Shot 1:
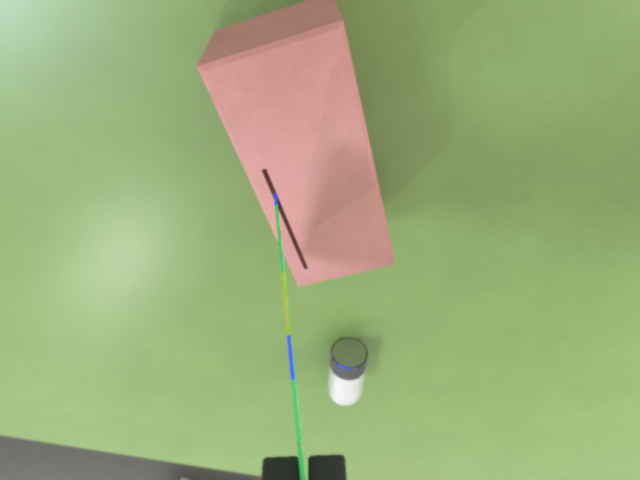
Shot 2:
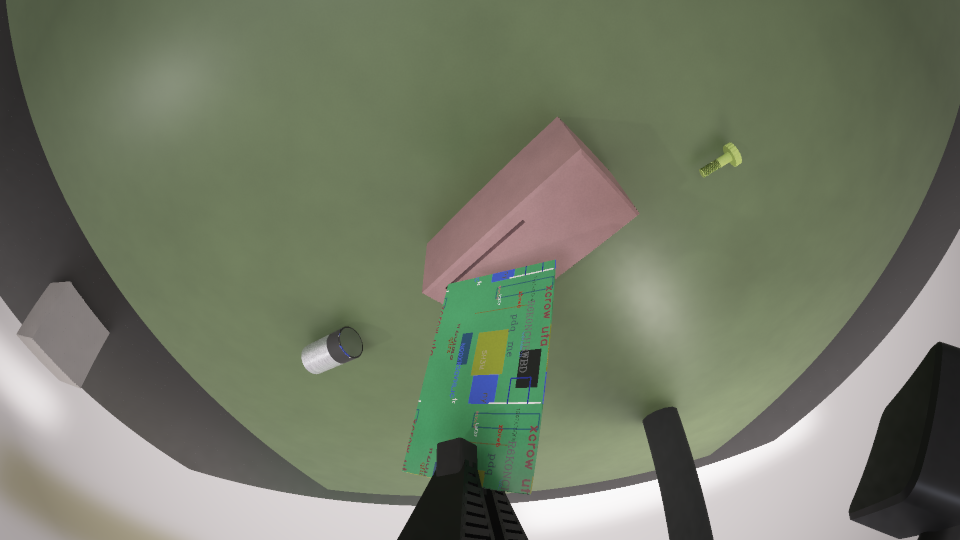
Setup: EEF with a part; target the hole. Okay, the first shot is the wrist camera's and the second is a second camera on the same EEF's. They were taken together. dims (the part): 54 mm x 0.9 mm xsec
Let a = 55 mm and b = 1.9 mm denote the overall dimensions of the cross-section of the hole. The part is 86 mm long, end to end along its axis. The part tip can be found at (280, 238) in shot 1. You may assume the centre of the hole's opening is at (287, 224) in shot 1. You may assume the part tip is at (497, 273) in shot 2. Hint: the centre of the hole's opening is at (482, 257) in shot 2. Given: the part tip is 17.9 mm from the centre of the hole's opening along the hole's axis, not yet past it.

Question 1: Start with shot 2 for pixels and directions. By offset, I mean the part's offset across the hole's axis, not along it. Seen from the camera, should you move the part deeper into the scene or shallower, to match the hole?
Deeper

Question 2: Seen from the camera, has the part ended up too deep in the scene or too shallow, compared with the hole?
Too shallow

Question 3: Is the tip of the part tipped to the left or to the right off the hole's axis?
right

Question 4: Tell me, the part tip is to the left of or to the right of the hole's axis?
right

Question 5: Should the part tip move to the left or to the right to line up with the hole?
left

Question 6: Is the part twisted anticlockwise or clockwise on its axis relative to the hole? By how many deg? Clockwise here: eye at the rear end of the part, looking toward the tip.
15° clockwise

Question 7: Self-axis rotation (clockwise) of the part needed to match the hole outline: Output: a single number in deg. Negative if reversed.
-15

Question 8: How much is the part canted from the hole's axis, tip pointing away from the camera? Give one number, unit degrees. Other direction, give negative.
-12

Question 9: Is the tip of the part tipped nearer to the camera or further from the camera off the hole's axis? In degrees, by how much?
12° nearer
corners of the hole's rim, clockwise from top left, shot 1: (261, 170), (266, 169), (307, 267), (304, 268)
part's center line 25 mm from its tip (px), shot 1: (286, 300)
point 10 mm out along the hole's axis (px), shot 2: (483, 271)
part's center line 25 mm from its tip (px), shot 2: (488, 325)
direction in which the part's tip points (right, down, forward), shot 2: [0.17, -0.81, 0.56]
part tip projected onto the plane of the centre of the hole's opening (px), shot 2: (494, 246)
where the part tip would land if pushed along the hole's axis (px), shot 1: (280, 208)

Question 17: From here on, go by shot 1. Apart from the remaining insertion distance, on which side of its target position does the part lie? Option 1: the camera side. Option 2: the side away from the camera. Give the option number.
1
